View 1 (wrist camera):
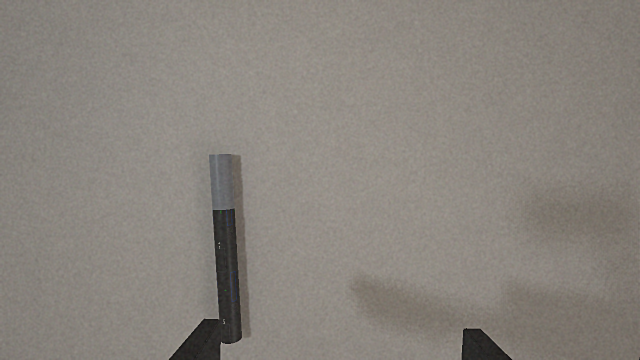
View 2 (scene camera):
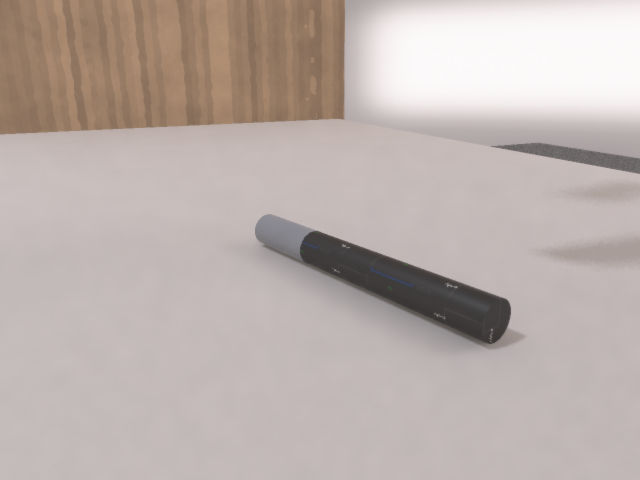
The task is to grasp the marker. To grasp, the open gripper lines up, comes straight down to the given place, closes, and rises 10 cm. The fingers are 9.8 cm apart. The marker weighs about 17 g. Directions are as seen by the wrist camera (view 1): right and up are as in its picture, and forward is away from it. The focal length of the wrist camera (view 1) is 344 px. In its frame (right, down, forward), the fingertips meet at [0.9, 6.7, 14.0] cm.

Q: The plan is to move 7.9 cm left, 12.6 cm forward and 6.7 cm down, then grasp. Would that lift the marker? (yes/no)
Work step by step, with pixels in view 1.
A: Open fingertips: [165, 350] and [291, 355]
Their height above the table: 0.5 cm
Way in: clear.
Between the pads: nothing. They close 0.4 cm to the side of it.
Answer: no

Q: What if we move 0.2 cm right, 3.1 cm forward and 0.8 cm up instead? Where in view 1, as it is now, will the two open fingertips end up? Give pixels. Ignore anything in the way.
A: [243, 294] and [440, 301]

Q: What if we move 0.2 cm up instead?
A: [220, 335] and [461, 344]

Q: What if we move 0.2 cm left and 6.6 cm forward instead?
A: [248, 288] and [412, 294]

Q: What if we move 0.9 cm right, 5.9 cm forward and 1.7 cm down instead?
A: [266, 321] and [436, 327]

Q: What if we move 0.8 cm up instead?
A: [220, 319] and [461, 327]

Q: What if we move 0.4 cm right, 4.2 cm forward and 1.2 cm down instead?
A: [250, 325] and [436, 332]
